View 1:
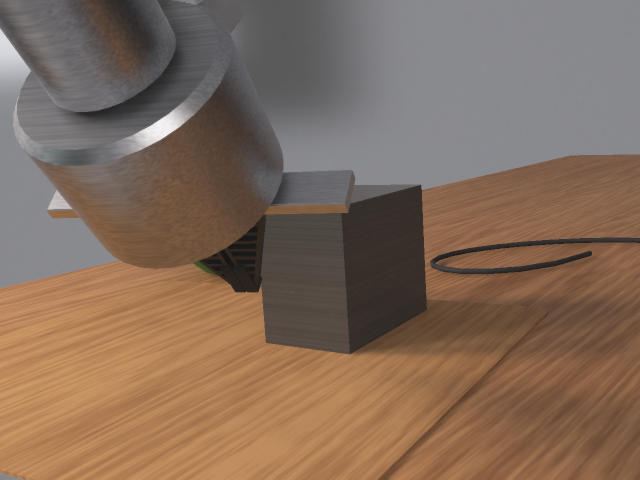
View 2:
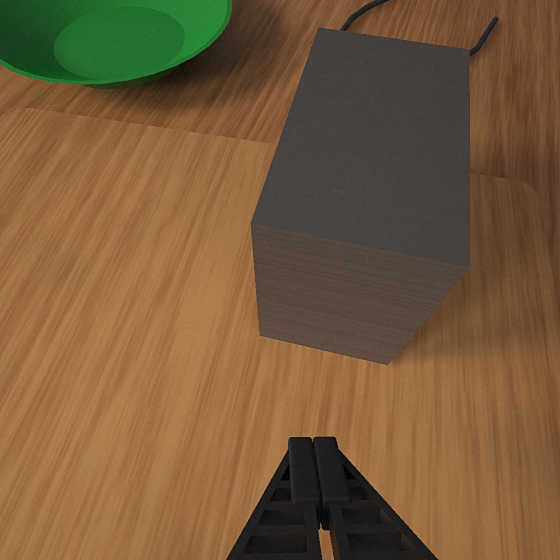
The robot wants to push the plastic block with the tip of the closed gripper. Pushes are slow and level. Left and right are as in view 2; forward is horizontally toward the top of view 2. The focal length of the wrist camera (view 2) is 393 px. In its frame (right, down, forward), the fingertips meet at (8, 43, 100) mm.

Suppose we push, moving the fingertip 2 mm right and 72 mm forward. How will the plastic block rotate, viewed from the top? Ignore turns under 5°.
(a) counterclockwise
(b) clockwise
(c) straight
b

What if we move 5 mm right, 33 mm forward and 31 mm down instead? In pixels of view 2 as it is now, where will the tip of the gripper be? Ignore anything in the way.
(313, 361)

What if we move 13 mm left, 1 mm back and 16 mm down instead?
(260, 460)

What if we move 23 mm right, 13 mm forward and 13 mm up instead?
(408, 385)

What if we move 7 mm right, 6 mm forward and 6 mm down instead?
(332, 428)
